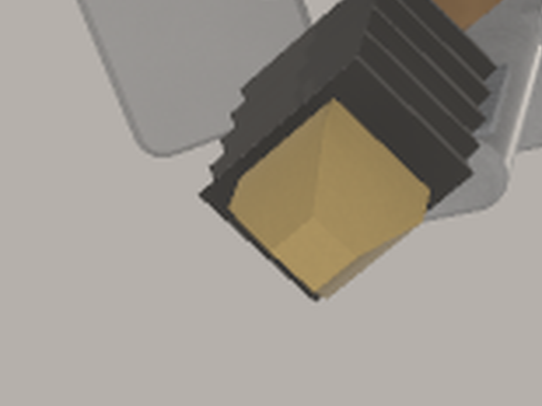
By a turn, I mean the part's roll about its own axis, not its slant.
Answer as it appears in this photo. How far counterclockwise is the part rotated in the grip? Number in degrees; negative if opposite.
28
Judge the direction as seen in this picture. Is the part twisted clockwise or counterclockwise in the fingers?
Counterclockwise
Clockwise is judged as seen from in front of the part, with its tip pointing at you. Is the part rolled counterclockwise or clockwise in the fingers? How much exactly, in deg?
Counterclockwise, 28 degrees
